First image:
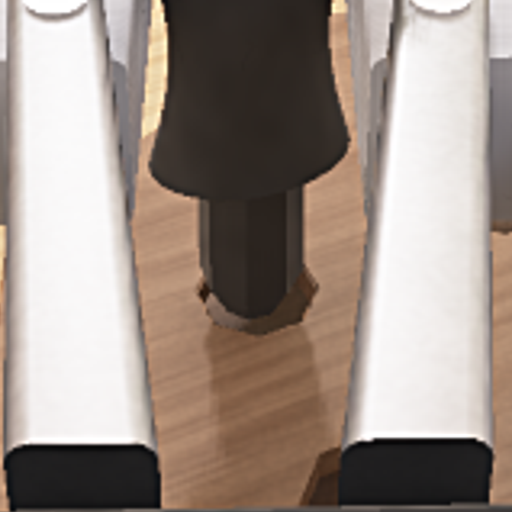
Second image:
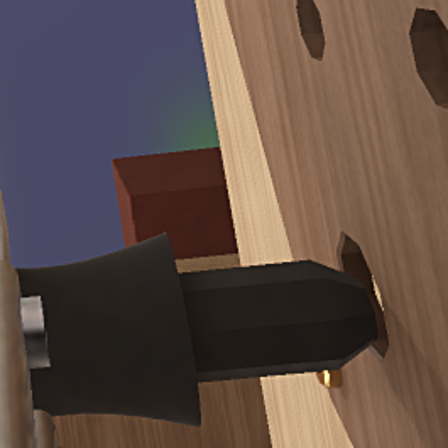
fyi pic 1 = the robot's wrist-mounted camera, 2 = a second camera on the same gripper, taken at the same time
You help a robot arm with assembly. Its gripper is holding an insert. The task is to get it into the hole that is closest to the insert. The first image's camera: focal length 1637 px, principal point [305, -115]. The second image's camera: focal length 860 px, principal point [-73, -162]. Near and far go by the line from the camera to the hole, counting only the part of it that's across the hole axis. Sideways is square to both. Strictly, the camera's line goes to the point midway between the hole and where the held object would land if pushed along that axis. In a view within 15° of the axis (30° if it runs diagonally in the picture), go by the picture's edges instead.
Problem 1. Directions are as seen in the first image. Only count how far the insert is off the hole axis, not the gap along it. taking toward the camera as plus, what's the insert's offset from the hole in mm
+1 mm
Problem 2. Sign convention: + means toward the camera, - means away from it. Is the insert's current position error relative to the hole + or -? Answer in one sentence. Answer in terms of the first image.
The error is +.
